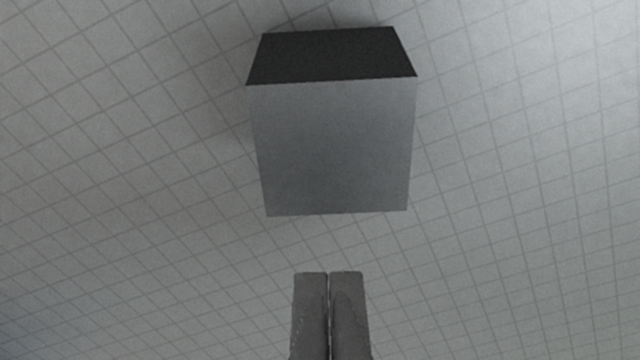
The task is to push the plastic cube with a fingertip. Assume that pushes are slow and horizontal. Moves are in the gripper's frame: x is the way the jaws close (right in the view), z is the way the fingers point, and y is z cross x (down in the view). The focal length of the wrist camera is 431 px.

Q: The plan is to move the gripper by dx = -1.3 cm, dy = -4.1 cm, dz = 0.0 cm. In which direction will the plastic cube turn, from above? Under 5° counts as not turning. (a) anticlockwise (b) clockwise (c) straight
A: b

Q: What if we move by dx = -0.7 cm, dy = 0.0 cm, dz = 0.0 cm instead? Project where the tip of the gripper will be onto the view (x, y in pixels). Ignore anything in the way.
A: (304, 288)

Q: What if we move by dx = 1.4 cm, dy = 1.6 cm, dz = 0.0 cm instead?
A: (375, 321)
